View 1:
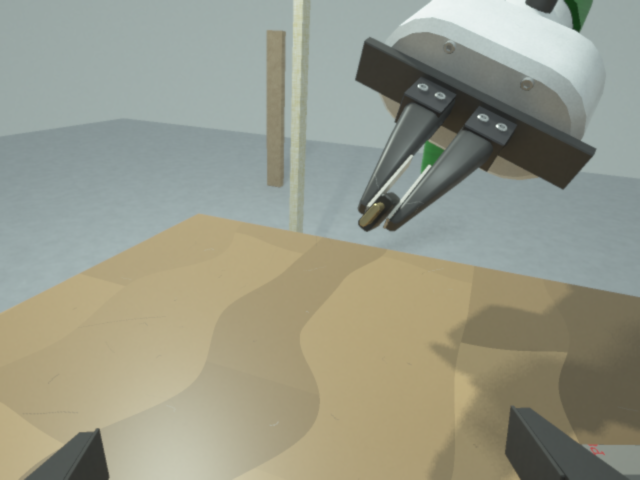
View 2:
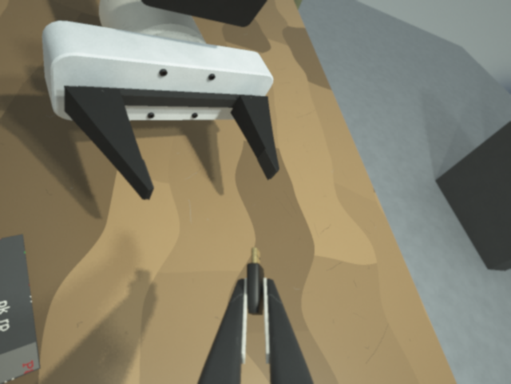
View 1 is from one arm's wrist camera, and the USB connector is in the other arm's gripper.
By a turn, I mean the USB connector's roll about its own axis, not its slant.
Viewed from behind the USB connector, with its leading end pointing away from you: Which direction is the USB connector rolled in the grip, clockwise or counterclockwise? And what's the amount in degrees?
12 degrees counterclockwise

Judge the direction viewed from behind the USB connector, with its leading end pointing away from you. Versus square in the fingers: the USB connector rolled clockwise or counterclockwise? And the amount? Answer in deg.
12 degrees counterclockwise

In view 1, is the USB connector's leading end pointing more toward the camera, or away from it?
Toward
